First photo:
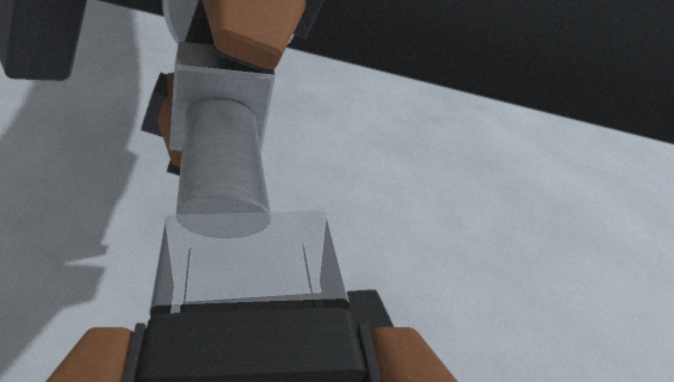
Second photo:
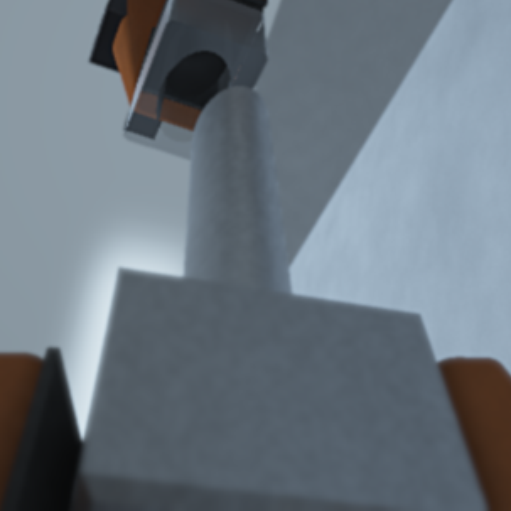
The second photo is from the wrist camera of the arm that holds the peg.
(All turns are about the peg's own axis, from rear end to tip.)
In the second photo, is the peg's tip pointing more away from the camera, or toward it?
away
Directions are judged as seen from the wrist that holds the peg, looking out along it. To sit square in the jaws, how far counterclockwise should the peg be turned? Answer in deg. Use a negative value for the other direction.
14
